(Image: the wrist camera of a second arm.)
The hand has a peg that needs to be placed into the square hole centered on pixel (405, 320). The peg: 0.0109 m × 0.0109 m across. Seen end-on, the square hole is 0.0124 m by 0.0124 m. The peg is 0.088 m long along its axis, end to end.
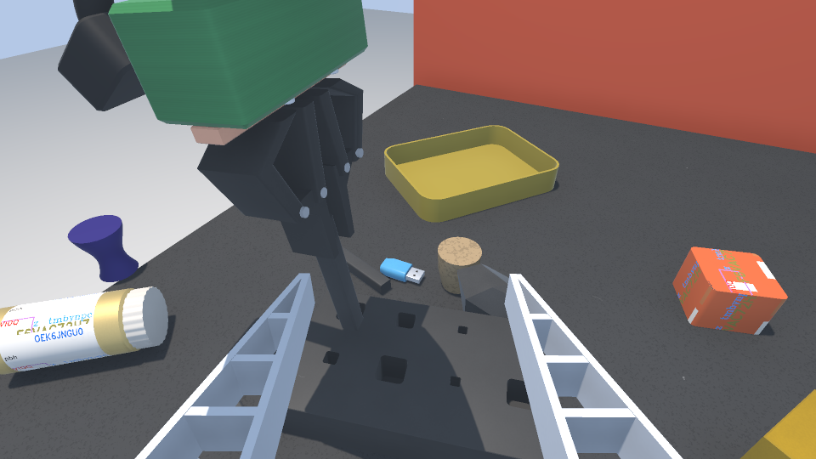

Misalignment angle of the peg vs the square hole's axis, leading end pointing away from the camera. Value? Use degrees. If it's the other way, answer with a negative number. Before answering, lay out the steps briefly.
Leading end at (352, 322)
50 mm back along its center line: (335, 270)
If it were straight, that would be at (345, 263)
The difference has a component of 5.5 px closer to the camera
At about 1.23 px/mm, that's 5.5 / 1.23 = 4.5 mm
Its tail end leans asin(4.5 / 50) = 5° that way, so its leading end points farther from the camera
Answer: 5
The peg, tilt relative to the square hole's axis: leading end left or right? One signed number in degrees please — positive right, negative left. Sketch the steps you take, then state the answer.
Leading end at (352, 322)
50 mm back along its center line: (335, 270)
If it were straight, that would be at (345, 263)
The difference has a component of 9.6 px left
At about 1.83 px/mm, that's 9.6 / 1.83 = 5.2 mm
Its tail end leans asin(5.2 / 50) = 6° that way, so its leading end points right
Answer: 6
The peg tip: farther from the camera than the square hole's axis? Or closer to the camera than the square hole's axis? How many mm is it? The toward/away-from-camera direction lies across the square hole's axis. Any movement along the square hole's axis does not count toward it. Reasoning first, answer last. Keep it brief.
Leading end at (352, 322), square hole at (405, 320)
Gap along the axis ≈ 11.8 mm
Pushed straight in, it lands at (354, 334)
Its miss has a component of 9.7 px closer to the camera
Scale that way ≈ 1.21 px/mm
Offset = 9.7 / 1.21 = 8.0 mm
Answer: 8.0 mm closer
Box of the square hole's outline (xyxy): [394, 311, 416, 329]
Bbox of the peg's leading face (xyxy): [341, 313, 364, 331]
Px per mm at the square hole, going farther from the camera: 1.2
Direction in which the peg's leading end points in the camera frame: [0.10, 0.72, 0.69]
